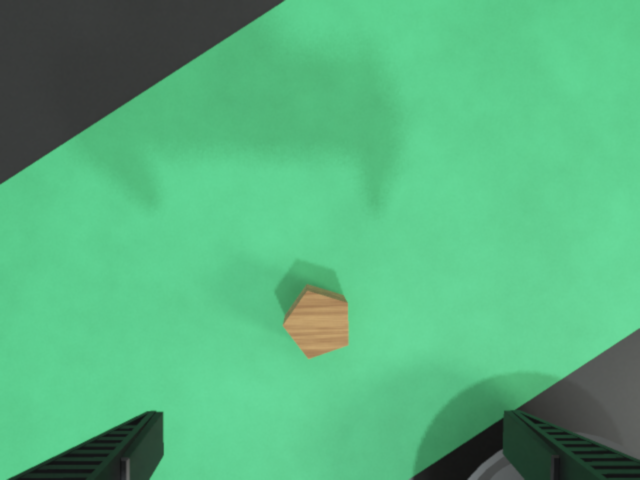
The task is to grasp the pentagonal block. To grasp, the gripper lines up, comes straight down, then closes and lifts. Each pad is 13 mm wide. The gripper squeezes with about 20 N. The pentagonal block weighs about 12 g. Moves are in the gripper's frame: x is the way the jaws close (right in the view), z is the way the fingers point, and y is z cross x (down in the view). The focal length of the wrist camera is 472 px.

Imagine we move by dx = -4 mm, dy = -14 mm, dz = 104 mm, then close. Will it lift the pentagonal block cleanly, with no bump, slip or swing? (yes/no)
yes
